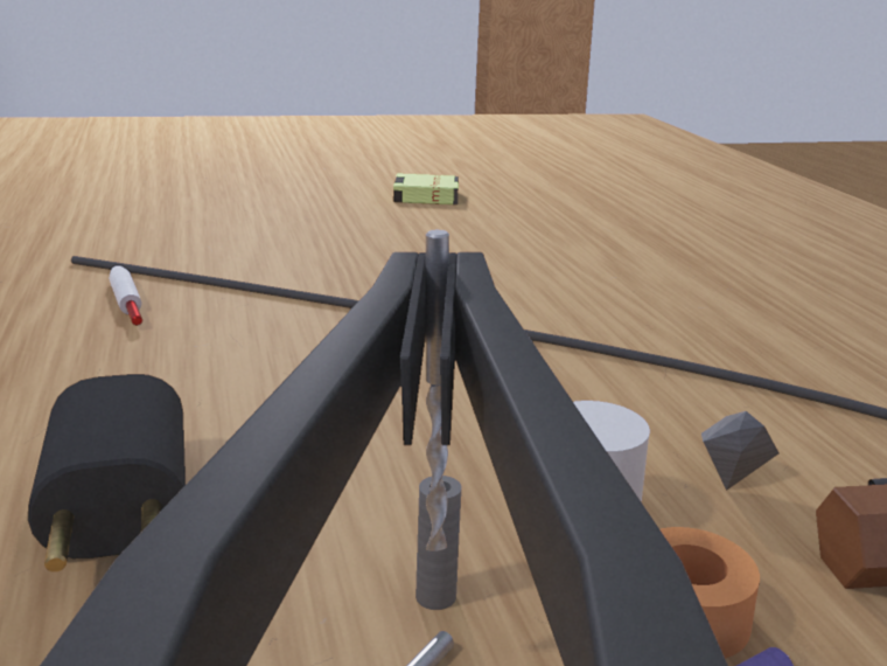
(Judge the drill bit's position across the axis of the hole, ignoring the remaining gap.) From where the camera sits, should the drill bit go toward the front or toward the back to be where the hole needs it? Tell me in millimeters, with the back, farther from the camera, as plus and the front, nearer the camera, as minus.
+24 mm
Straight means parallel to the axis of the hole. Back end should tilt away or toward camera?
toward
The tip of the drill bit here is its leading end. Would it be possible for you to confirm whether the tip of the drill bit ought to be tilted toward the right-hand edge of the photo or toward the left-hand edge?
It ought to be tilted toward the left-hand edge.
